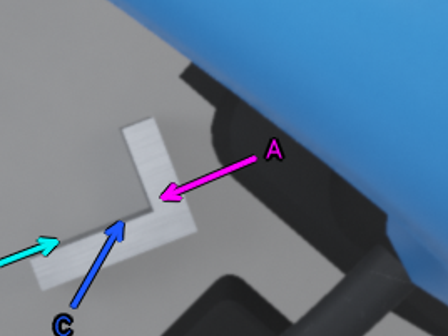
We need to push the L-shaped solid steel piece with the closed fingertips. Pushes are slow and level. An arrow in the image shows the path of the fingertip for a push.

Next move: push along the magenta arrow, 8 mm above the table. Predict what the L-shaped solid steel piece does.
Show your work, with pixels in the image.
The push goes from (254, 158) to (163, 197).
In the image, it goes mostly left.
The center of mass is at (125, 214).
The push's line passes through the center of mass.
Pushing left, through the center of mass, slides it with almost no turn.
Answer: It slides along with almost no turn.
